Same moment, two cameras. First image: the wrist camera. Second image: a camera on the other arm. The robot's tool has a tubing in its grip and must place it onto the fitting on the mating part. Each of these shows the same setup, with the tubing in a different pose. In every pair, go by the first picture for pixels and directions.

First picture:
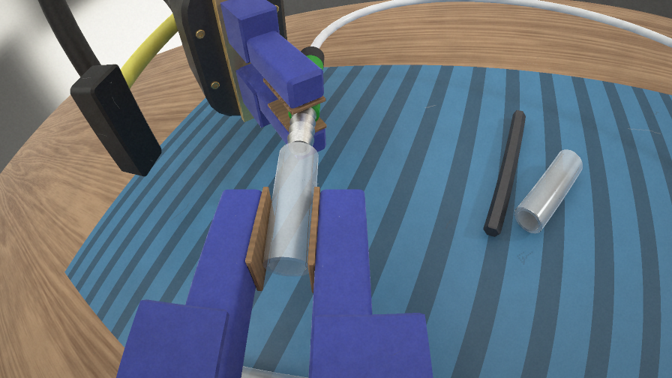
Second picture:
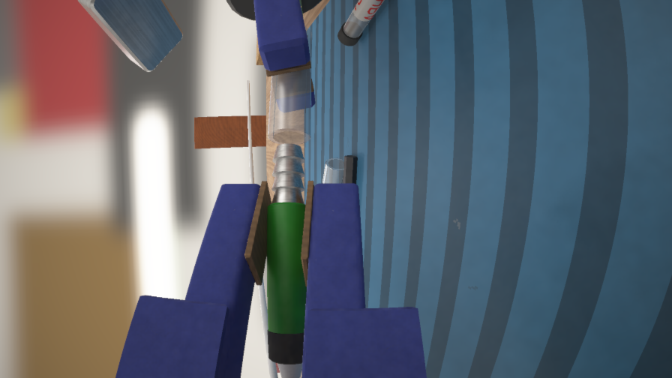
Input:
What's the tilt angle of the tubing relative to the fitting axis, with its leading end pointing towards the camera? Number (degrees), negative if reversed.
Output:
0.0
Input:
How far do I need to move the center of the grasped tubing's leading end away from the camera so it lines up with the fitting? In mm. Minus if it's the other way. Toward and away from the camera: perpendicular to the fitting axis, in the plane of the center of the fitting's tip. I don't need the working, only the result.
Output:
0.0
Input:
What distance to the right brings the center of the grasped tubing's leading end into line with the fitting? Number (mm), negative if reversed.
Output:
0.0
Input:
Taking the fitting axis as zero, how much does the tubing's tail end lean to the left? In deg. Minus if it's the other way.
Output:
0.0
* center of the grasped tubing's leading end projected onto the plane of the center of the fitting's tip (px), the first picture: [299, 148]
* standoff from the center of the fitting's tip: 3.5 mm

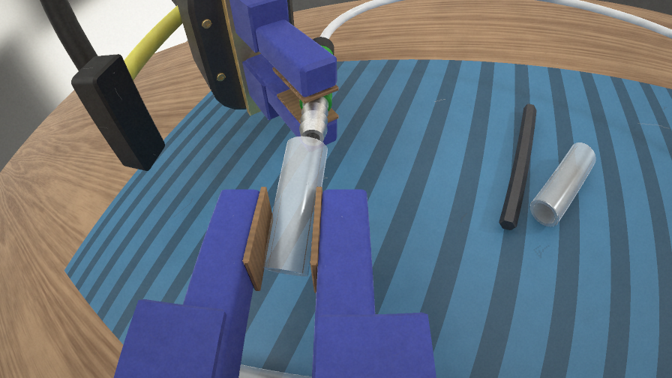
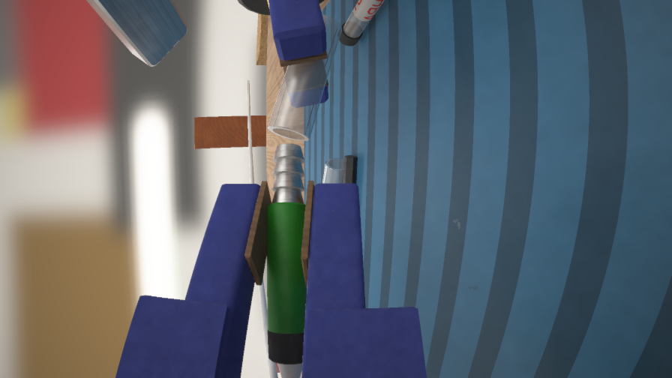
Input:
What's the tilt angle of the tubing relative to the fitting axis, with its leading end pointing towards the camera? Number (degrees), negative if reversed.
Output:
+16.4
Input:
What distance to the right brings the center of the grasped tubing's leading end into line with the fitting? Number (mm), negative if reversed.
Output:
+1.5
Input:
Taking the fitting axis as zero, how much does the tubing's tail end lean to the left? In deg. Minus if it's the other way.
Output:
+4.8
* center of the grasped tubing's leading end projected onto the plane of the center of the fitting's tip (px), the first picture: [308, 137]
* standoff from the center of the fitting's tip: 4.2 mm

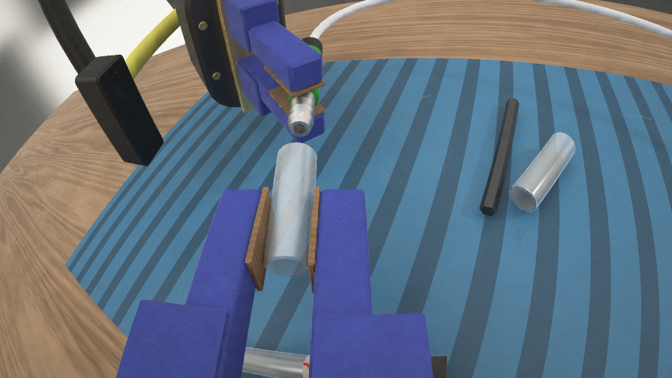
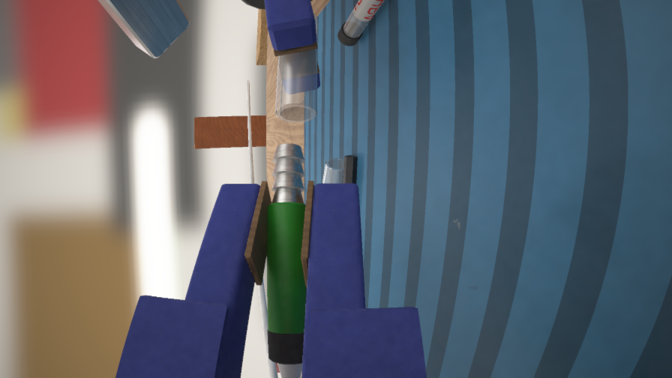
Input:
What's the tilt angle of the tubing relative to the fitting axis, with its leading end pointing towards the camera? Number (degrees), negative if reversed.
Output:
-0.5
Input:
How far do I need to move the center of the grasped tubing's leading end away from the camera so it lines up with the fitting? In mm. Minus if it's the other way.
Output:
-2.2
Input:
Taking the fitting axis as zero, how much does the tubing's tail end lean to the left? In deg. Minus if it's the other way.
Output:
-0.5
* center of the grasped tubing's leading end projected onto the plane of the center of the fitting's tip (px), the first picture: [299, 133]
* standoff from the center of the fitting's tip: 11.9 mm

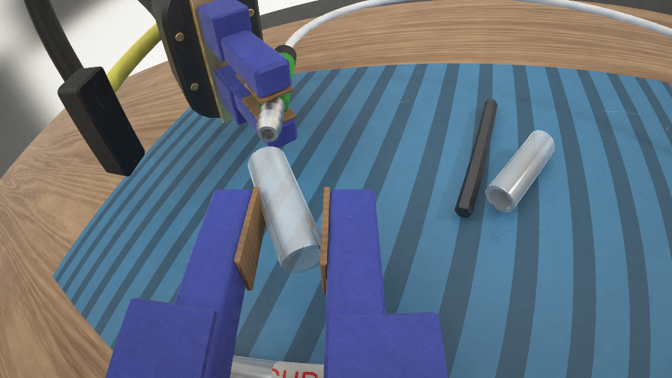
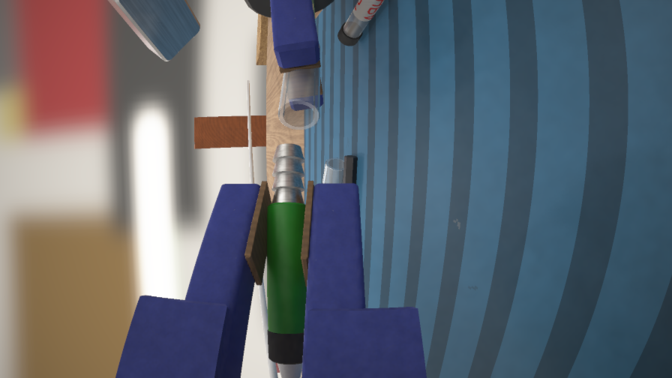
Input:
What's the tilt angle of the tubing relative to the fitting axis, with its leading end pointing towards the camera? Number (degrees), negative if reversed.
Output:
-7.1
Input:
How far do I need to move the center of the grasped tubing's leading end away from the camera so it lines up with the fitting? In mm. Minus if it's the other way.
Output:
-2.7
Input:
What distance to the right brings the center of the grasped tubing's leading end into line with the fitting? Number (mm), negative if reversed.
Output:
-1.4
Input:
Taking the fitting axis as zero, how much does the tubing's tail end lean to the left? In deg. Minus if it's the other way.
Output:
-19.9
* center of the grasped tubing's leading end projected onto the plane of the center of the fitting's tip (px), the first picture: [270, 140]
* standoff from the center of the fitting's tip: 11.6 mm

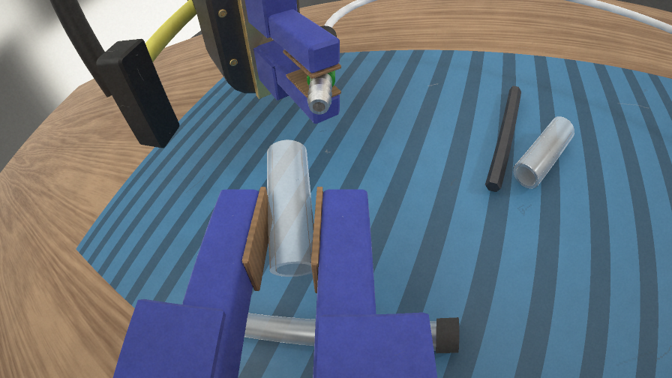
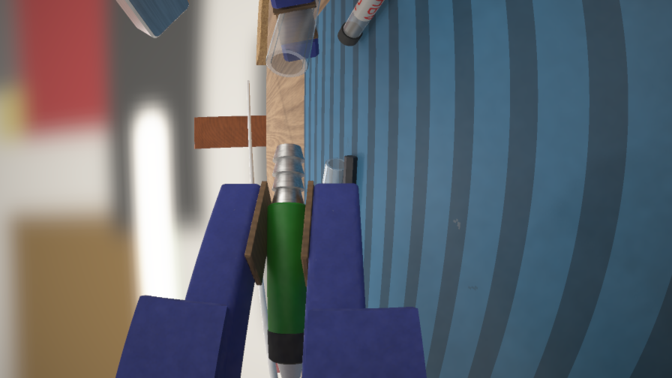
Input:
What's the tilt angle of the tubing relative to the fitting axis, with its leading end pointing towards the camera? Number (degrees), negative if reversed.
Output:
+4.2
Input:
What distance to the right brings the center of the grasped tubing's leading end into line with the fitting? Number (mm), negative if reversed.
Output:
+10.0
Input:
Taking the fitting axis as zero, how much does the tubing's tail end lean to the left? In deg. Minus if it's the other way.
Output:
-8.5
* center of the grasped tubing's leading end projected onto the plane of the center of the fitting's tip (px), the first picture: [294, 107]
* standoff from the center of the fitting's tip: 25.5 mm

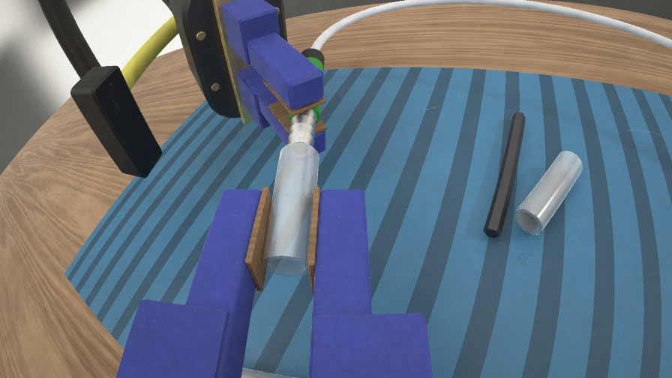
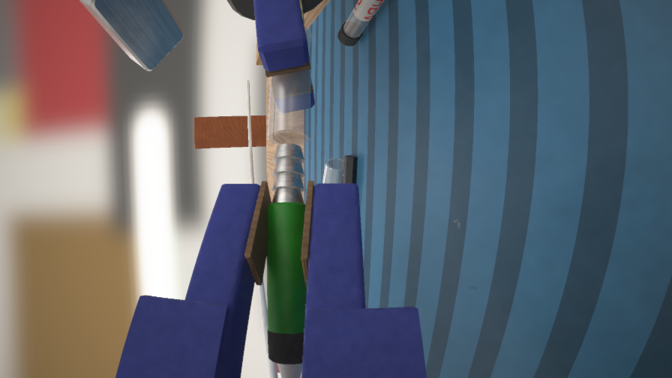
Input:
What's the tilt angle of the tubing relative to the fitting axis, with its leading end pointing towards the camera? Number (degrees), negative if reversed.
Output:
-0.4
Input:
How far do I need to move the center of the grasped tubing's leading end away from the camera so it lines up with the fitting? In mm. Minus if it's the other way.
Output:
+0.1
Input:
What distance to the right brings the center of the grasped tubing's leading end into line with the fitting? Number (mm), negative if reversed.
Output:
-0.1
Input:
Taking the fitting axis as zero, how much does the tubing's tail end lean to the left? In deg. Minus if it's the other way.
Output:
+0.4
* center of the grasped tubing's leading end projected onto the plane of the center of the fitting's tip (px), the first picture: [300, 149]
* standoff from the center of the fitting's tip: 3.2 mm
